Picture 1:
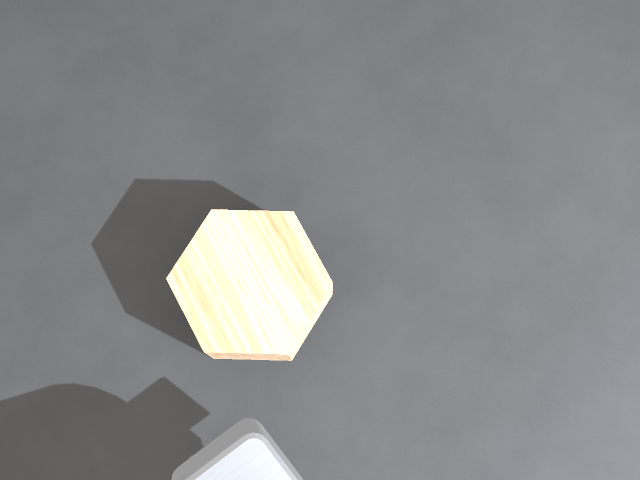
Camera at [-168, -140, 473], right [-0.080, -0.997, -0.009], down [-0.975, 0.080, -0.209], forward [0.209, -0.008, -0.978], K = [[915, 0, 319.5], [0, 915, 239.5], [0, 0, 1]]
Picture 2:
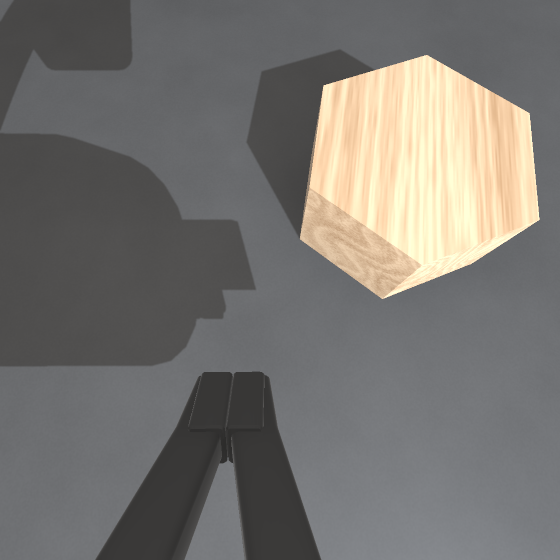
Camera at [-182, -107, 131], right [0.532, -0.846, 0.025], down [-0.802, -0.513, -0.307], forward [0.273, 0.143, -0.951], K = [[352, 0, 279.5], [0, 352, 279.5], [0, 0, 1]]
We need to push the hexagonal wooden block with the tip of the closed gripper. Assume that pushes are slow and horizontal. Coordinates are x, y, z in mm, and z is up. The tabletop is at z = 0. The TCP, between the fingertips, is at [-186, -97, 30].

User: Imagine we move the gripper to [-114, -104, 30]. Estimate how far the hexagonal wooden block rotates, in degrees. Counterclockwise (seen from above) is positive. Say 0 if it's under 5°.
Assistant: 0
